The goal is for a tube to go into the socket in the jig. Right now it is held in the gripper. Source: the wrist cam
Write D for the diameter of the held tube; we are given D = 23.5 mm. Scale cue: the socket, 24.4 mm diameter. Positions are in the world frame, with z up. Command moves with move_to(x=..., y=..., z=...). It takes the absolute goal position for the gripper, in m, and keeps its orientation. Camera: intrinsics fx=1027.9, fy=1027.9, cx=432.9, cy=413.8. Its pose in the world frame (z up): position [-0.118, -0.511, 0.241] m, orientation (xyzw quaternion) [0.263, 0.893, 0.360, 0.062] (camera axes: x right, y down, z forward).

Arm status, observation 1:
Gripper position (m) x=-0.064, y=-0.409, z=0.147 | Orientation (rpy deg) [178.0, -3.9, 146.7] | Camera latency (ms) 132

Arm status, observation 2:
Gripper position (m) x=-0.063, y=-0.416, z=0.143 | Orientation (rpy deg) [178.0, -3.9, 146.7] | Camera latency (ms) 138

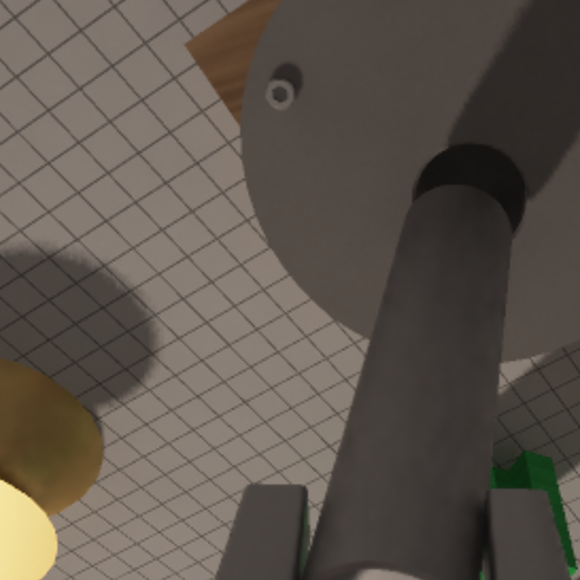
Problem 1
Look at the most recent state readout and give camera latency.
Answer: 138 ms
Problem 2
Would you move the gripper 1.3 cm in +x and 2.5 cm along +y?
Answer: move_to(x=-0.050, y=-0.391, z=0.143)
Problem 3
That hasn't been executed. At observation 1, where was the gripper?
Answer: x=-0.064, y=-0.409, z=0.147
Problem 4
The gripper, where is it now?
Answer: x=-0.063, y=-0.416, z=0.143
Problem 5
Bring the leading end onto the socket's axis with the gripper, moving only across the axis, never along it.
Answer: move_to(x=-0.068, y=-0.419, z=0.142)
